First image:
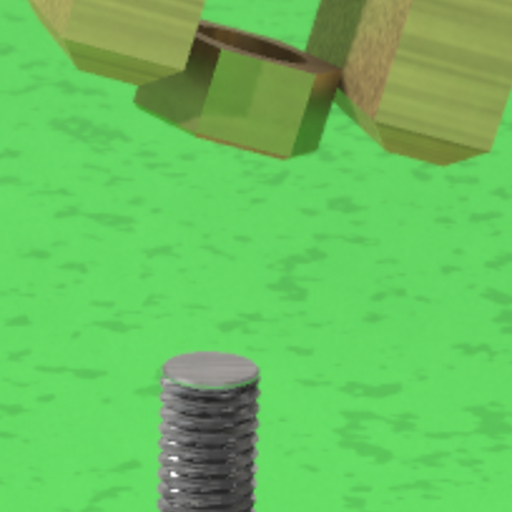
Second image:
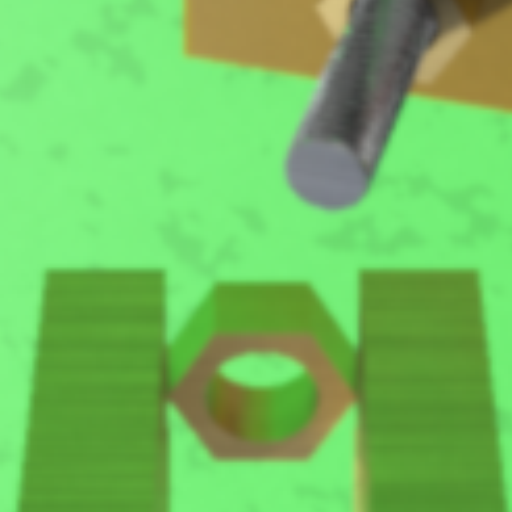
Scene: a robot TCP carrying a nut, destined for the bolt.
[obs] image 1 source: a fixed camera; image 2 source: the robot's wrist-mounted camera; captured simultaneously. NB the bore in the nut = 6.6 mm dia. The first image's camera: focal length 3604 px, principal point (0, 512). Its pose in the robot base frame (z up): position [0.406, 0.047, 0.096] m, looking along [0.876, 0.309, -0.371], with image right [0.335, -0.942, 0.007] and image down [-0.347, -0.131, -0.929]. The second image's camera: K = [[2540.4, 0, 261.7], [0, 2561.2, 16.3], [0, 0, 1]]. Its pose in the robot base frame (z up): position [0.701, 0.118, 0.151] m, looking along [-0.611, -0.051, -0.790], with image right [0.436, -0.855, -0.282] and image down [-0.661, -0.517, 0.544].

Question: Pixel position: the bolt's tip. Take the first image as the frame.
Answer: (210, 366)
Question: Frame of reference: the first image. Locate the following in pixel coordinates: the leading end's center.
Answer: (224, 130)
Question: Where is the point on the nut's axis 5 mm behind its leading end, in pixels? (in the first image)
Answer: (250, 46)
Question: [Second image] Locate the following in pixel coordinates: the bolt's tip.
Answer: (325, 177)
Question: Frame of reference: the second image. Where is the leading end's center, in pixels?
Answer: (261, 342)
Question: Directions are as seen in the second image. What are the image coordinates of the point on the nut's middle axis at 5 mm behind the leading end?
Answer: (261, 397)
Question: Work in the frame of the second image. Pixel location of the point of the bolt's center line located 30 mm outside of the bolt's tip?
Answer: (181, 504)
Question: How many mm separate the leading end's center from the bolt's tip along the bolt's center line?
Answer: 14.6 mm
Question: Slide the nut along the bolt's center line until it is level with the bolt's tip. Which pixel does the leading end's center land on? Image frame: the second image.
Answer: (325, 195)
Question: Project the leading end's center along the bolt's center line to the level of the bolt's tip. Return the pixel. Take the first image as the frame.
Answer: (216, 375)
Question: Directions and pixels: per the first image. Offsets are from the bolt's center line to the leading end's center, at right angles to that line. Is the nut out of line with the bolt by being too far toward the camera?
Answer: Yes
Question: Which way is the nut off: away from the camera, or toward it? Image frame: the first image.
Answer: toward
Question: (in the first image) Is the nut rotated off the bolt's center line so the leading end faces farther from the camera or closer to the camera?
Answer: Closer
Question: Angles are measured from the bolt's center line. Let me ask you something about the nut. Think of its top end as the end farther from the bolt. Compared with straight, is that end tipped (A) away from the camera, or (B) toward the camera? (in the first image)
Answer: A
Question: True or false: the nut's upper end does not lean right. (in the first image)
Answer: false
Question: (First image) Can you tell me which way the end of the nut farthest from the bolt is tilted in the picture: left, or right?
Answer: Right
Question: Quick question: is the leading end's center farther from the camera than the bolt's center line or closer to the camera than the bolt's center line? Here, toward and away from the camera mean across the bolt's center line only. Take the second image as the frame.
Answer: Farther
